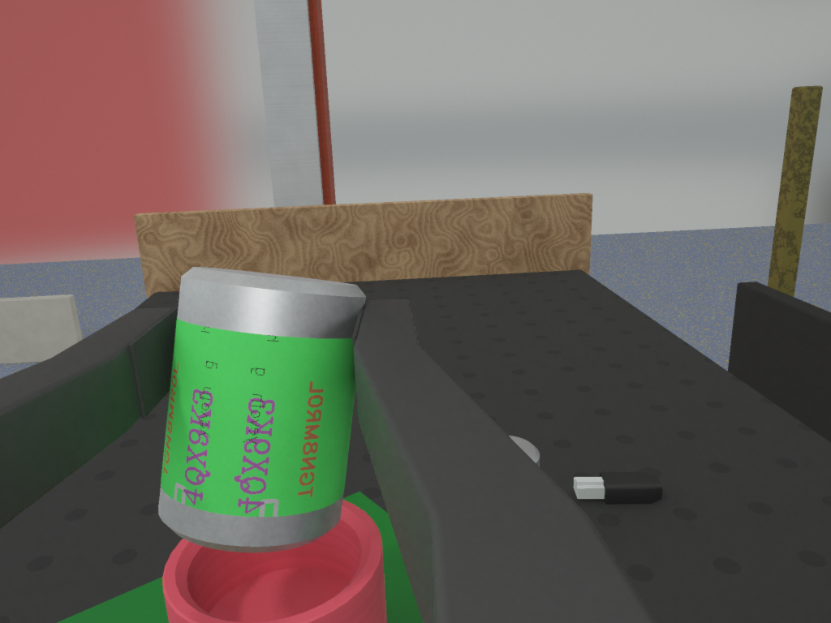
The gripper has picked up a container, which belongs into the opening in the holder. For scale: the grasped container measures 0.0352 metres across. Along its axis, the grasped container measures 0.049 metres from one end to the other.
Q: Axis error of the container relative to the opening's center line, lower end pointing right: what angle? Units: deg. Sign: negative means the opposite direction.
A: -12

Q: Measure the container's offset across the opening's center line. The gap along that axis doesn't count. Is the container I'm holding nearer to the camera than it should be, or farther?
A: It's nearer than it should be.

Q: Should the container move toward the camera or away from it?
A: away

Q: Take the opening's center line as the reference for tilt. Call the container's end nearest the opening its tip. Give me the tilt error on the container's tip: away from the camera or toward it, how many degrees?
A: Toward the camera, 11°

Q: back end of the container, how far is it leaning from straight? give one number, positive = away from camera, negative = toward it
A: +11°
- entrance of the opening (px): (275, 550)
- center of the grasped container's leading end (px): (251, 518)
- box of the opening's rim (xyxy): [185, 502, 361, 614]
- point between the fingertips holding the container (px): (273, 336)
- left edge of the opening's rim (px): (185, 570)
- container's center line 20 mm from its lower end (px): (262, 419)
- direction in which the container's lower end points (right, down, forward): [-0.12, 0.99, 0.05]
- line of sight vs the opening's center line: 54 degrees
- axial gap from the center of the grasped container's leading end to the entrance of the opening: 12.3 mm
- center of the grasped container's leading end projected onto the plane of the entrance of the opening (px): (258, 569)
